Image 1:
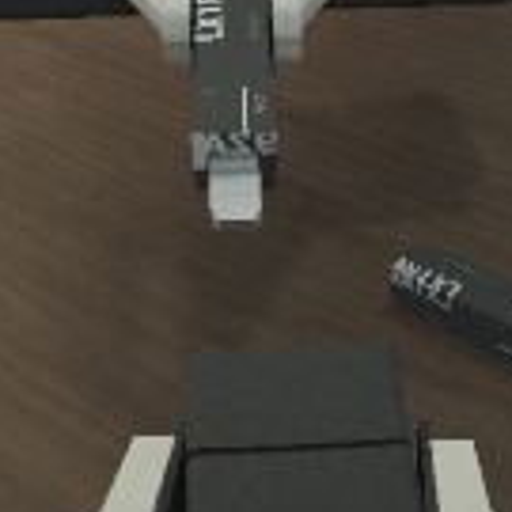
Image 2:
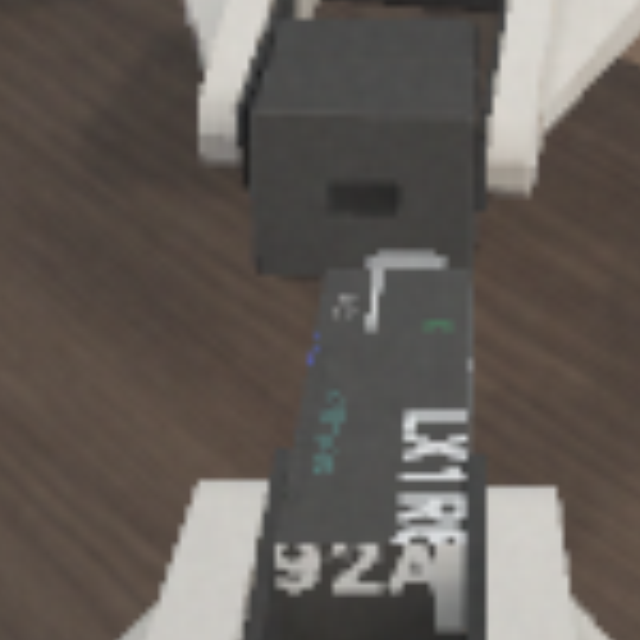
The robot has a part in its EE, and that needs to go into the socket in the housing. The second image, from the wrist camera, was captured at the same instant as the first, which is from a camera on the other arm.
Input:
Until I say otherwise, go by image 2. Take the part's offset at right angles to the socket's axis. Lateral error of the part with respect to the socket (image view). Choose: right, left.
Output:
Right
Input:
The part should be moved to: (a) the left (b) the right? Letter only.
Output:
a
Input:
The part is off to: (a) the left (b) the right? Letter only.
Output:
b
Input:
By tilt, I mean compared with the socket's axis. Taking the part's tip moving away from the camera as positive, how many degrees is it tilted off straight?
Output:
4°
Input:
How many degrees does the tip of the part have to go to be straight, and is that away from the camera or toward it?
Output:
4°, toward the camera
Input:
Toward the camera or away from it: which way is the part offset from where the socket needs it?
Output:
Toward
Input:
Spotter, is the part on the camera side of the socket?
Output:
Yes
